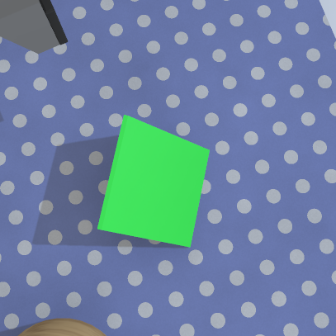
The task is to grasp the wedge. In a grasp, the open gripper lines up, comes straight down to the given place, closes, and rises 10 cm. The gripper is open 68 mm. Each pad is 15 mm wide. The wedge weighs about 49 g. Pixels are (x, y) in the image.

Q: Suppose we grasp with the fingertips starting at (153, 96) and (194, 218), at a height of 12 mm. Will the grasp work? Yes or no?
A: No
